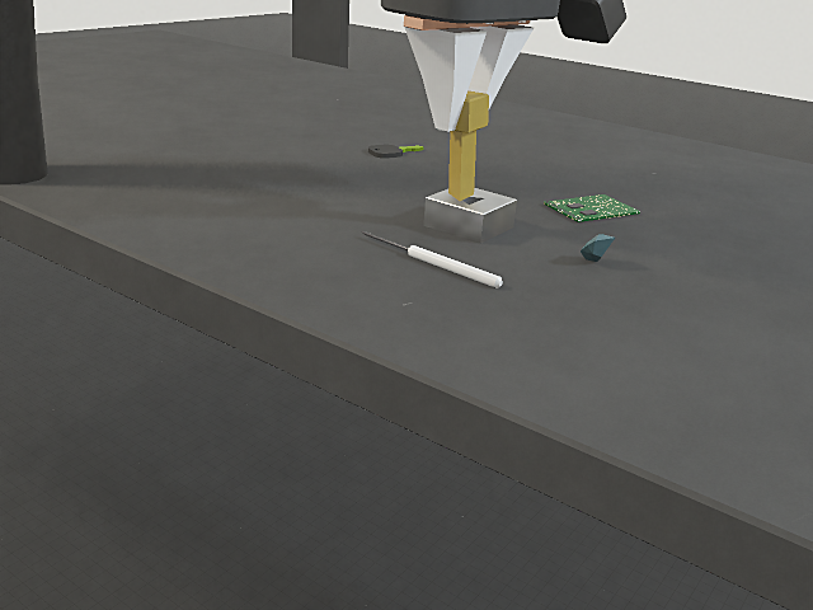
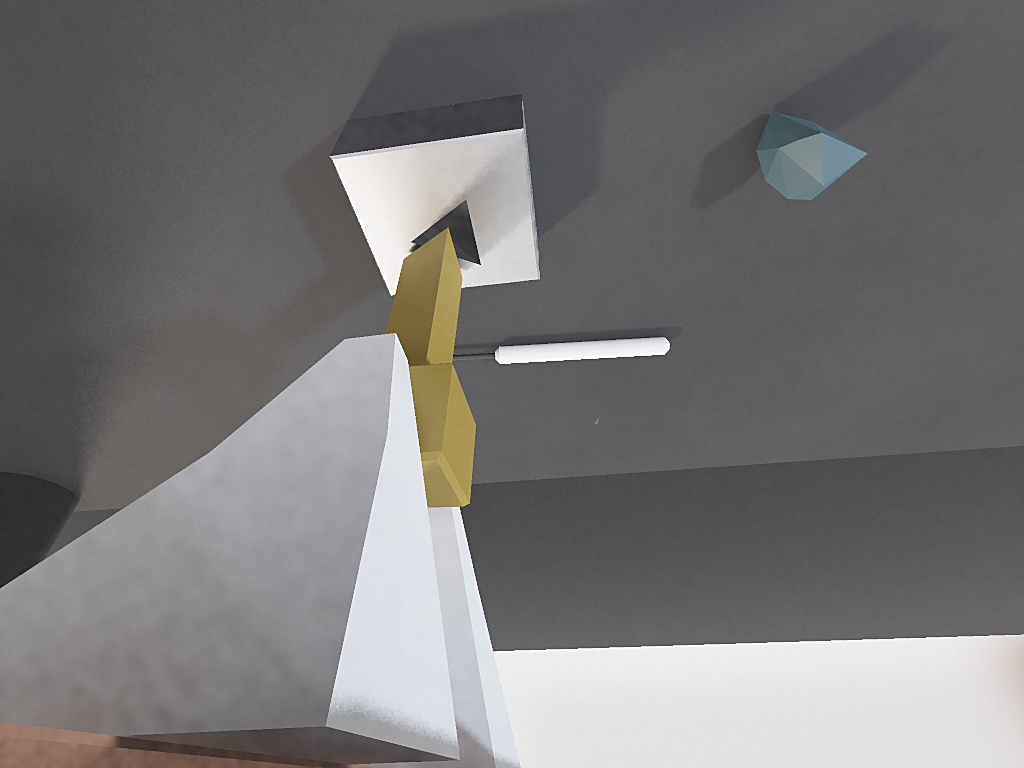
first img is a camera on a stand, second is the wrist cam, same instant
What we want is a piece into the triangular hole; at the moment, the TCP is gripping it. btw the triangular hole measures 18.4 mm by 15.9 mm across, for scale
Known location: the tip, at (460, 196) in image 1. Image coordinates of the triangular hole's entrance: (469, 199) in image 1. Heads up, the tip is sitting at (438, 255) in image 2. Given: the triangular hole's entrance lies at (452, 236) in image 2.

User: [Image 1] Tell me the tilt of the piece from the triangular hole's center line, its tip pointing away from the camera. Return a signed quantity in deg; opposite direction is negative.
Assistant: 1
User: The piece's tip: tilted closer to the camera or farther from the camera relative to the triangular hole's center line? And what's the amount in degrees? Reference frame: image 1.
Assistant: 1° farther
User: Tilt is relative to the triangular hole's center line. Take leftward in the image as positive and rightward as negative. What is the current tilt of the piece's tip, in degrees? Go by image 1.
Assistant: -3°
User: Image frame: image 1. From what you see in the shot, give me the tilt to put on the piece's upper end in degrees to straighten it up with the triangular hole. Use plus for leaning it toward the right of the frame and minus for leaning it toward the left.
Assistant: 3°
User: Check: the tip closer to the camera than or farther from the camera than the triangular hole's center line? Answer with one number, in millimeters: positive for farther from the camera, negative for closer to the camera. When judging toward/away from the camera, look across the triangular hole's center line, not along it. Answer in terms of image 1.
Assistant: -1
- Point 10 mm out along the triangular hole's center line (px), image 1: (471, 183)
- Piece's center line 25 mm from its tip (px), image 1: (462, 156)
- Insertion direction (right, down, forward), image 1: [-0.06, 0.90, 0.43]
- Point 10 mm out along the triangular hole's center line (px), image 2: (449, 262)
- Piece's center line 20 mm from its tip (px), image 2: (428, 313)
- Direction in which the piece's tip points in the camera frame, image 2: [0.02, -0.81, 0.59]
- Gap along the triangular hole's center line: 2 mm
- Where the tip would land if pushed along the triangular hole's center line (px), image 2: (438, 251)
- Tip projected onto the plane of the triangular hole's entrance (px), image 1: (460, 199)
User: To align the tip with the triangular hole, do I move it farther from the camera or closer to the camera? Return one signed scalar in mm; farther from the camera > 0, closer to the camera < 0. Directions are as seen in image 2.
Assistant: -5
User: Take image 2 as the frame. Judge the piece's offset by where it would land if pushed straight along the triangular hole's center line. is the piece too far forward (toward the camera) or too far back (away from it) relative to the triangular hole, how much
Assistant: too far back, 5 mm
